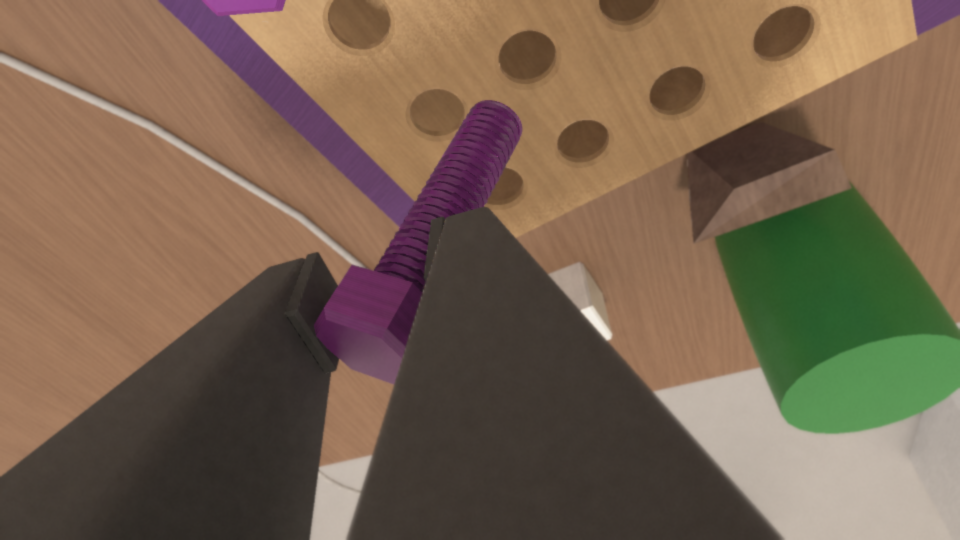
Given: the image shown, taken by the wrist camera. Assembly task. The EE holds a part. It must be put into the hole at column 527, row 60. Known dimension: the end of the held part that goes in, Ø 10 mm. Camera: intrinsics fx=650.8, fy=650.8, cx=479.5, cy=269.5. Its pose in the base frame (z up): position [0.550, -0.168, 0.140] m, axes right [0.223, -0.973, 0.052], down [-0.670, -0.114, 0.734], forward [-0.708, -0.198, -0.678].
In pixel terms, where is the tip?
[496, 121]
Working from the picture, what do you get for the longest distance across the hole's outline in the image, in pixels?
59 px
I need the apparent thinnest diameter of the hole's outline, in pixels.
52 px
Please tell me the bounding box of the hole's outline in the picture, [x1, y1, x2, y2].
[498, 32, 556, 86]
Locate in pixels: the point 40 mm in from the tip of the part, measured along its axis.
[391, 307]
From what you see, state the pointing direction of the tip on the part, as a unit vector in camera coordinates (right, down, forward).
[0.38, -0.77, 0.52]
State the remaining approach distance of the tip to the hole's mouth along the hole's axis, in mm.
13.8 mm
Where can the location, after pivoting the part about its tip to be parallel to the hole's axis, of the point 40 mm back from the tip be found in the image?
[518, 300]
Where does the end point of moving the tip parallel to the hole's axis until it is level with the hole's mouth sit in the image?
[491, 78]
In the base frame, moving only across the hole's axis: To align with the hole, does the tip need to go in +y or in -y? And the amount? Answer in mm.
-y, 5.6 mm
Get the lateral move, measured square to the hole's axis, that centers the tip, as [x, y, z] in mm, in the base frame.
[4.9, -5.6, 0.0]
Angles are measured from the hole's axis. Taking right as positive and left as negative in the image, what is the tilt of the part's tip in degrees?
26°
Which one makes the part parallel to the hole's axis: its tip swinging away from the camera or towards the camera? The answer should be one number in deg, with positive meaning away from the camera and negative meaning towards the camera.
4
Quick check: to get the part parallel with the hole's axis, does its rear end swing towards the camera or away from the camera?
Towards
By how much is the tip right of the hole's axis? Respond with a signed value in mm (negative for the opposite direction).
-7.1
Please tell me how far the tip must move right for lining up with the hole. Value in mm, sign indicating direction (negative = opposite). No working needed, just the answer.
7.1
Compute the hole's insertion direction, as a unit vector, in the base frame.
[0.00, 0.00, -1.00]
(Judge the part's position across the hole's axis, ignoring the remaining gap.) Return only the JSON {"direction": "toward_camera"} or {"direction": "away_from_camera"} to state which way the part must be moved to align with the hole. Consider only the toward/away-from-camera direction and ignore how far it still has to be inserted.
{"direction": "toward_camera"}
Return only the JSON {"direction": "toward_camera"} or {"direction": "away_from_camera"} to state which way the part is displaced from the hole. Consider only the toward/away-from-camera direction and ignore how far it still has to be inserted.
{"direction": "away_from_camera"}
